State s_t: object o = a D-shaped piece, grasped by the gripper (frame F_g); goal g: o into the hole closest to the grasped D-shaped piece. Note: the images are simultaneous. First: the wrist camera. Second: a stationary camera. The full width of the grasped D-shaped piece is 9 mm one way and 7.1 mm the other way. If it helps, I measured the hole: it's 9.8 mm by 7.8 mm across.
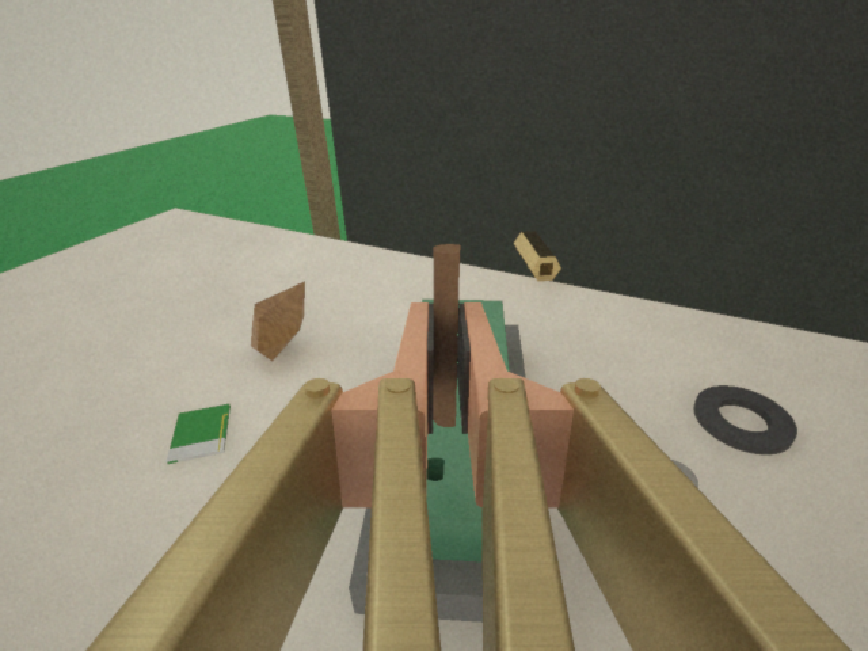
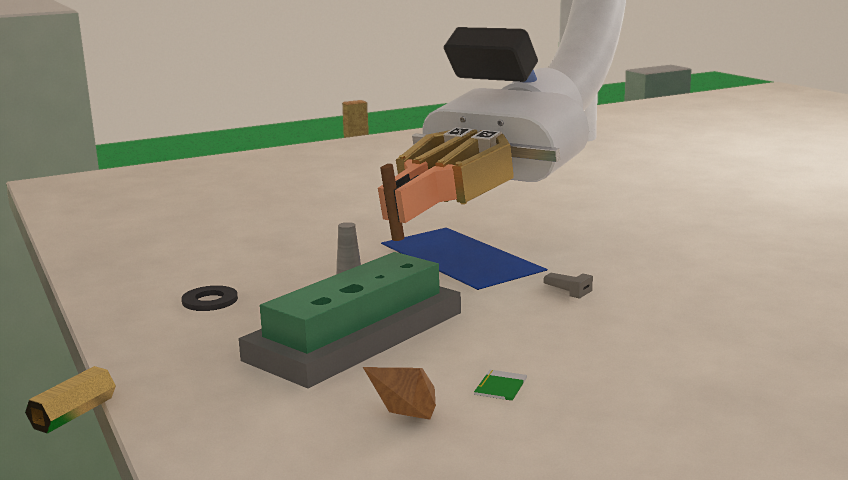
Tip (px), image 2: [398, 238]
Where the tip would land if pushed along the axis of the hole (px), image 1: [448, 462]
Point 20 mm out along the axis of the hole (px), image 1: [433, 426]
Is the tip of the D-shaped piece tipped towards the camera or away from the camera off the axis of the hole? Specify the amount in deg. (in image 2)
Away, 6°
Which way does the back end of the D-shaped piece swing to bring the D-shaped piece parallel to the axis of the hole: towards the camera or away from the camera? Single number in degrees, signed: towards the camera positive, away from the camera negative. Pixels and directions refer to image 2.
-6
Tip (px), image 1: [447, 418]
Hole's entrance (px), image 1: [435, 469]
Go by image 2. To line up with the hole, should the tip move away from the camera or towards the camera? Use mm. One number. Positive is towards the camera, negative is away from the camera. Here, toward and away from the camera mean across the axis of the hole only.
0.6
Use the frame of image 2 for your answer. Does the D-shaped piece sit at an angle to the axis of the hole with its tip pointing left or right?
Right
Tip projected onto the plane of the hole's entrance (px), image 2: [399, 265]
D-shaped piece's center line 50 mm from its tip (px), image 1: [450, 264]
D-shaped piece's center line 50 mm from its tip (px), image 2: [387, 171]
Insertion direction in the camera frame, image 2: [0.02, 0.95, 0.32]
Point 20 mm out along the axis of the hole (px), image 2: [405, 238]
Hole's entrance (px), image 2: [406, 265]
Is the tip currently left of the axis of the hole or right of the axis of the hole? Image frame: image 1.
Right
